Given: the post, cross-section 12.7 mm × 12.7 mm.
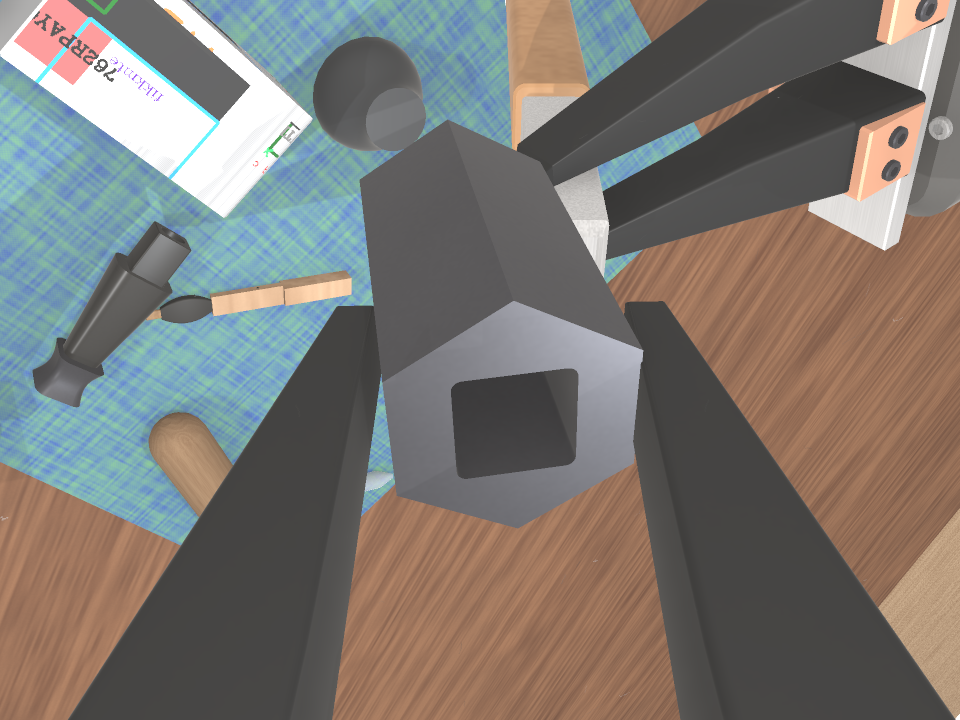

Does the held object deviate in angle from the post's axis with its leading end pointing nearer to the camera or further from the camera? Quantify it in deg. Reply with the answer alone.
3.1 degrees further
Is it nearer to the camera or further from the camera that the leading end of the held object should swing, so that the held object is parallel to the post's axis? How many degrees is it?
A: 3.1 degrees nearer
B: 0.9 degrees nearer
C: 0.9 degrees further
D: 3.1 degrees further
A
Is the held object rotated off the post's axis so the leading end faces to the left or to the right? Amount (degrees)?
9.7 degrees left
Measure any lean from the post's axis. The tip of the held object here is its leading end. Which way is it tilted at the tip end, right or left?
left
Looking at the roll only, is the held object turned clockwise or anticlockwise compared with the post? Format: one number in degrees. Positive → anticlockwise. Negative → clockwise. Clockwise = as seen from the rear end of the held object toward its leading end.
+2.1
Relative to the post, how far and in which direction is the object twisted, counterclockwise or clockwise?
It's twisted 2.1° counterclockwise.
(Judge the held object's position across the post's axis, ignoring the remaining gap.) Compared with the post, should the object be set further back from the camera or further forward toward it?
Further back
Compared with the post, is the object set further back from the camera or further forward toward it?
Further forward
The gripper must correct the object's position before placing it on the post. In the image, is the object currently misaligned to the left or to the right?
To the left
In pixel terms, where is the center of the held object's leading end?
[453, 217]
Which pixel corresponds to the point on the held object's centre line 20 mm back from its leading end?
[473, 283]
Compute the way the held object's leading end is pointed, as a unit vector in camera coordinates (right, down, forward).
[-0.16, -0.57, 0.81]
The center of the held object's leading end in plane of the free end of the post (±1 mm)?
no
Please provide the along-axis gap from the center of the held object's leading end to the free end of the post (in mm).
6.1
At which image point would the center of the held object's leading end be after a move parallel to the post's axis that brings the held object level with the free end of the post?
[454, 198]
